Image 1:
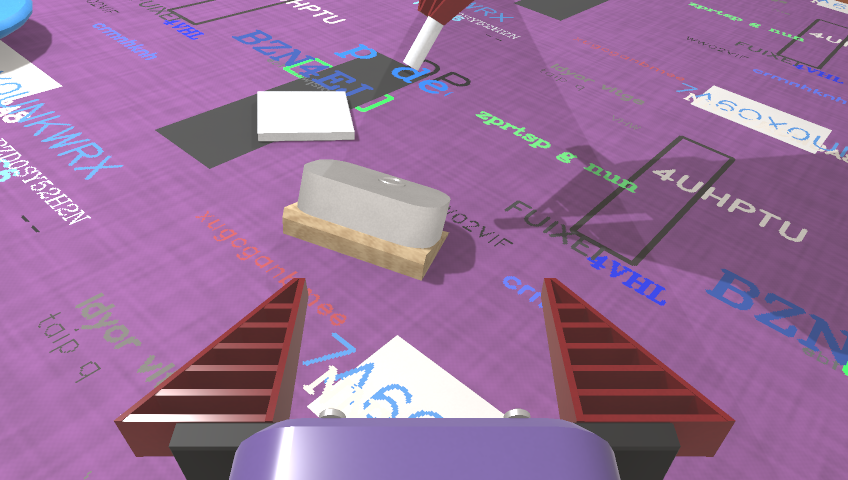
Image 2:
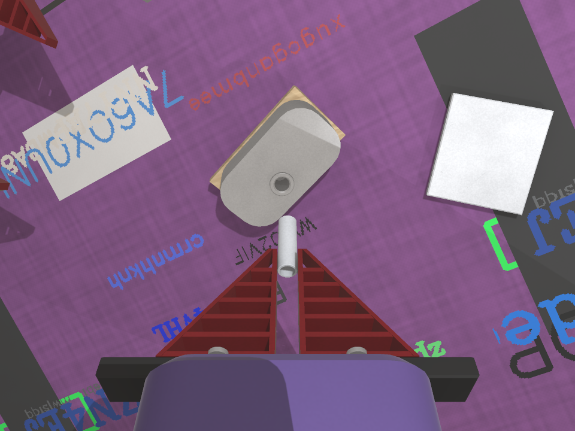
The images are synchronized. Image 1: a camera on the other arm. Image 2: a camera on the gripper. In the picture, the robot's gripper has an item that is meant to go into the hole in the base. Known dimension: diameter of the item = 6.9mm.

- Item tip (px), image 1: [410, 66]
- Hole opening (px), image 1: [392, 180]
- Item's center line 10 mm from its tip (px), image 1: [423, 43]
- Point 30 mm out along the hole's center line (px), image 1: [407, 111]
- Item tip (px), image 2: [287, 222]
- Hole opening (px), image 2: [282, 184]
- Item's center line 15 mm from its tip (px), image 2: [287, 250]
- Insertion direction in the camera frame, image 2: [-0.10, -0.43, 0.90]
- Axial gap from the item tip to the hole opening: 48.1 mm
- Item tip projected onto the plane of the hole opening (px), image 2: [277, 177]
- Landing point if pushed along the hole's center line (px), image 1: [385, 180]

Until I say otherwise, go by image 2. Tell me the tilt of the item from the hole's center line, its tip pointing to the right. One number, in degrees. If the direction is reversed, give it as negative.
8

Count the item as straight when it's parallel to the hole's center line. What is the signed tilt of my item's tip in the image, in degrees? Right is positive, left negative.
8°

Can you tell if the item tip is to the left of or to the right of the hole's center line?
Left

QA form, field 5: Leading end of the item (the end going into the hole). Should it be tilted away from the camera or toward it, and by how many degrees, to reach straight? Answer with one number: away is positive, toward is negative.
16°

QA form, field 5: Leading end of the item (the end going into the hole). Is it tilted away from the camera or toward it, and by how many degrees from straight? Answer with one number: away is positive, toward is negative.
-16°

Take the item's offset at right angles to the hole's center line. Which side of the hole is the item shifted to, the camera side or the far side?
The camera side, 4.3 mm.

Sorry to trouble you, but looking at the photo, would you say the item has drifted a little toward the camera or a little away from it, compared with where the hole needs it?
toward

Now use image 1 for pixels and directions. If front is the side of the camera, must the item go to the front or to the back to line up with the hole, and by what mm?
To the back, 3.6 mm.

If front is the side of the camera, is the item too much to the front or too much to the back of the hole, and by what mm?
Too much to the front, 3.6 mm.
